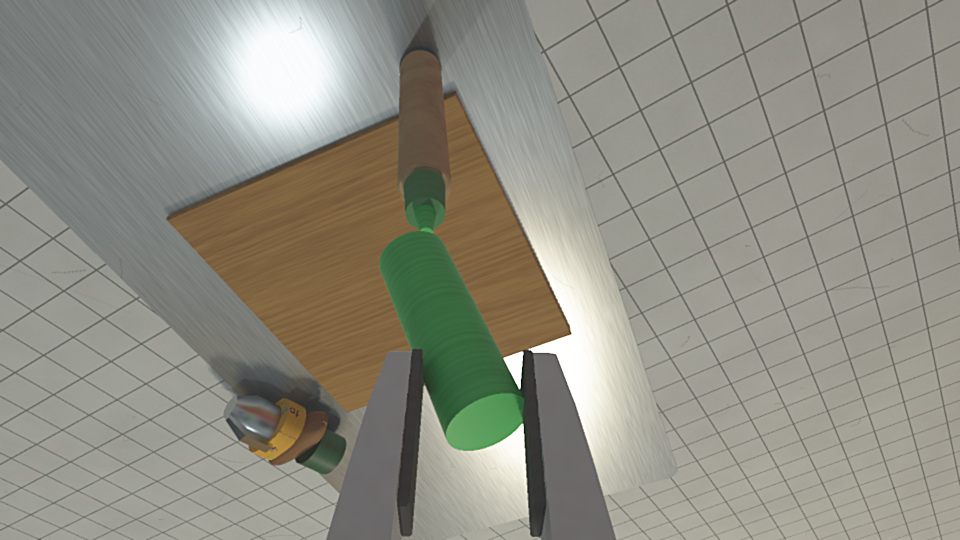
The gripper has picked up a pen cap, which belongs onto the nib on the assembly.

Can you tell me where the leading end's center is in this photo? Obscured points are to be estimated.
(412, 258)
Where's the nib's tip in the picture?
(426, 233)
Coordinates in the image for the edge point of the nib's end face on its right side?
(433, 233)
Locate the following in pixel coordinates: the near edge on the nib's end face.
(426, 227)
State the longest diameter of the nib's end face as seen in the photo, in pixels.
14
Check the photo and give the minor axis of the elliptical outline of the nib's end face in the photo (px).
11
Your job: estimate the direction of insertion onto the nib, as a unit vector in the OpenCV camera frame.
[-0.08, -0.64, 0.76]
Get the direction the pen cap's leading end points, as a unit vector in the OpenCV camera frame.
[-0.35, -0.63, 0.69]
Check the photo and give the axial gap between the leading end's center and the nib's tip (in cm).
1.3
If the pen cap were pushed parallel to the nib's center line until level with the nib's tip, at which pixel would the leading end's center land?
(412, 225)
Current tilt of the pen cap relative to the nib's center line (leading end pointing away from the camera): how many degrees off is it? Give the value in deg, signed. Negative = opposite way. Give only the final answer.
-1.4
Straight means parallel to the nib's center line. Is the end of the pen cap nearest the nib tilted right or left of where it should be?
left
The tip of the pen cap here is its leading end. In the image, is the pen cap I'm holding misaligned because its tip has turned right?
No
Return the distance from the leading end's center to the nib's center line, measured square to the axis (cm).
0.4
